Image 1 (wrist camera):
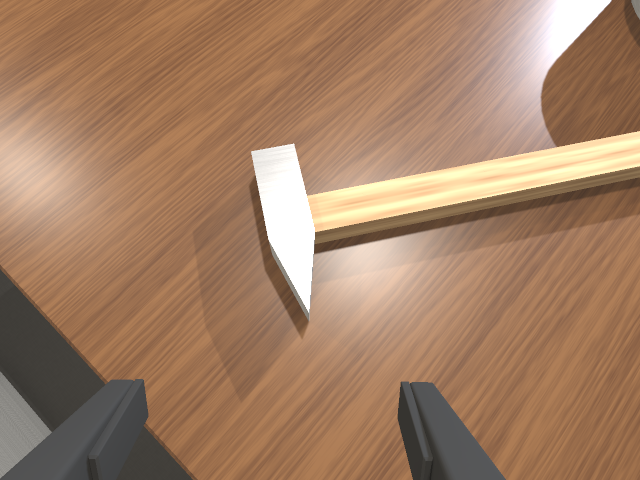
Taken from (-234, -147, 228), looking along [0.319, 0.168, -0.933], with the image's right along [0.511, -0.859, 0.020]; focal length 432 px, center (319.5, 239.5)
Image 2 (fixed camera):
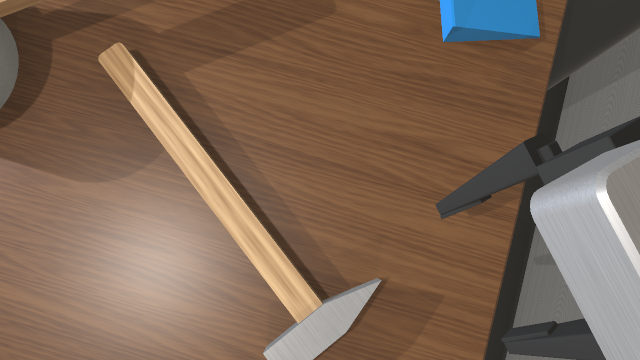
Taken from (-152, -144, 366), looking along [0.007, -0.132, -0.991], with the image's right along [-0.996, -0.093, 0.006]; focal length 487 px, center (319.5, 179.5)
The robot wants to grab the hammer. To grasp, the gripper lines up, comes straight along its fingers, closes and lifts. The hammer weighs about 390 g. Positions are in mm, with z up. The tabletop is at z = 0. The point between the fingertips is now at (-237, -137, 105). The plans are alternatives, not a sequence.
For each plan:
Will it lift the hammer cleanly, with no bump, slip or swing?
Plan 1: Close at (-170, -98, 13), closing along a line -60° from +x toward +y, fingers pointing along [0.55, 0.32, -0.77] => Yes.
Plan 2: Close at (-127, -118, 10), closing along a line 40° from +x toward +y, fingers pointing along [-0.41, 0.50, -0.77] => Yes.
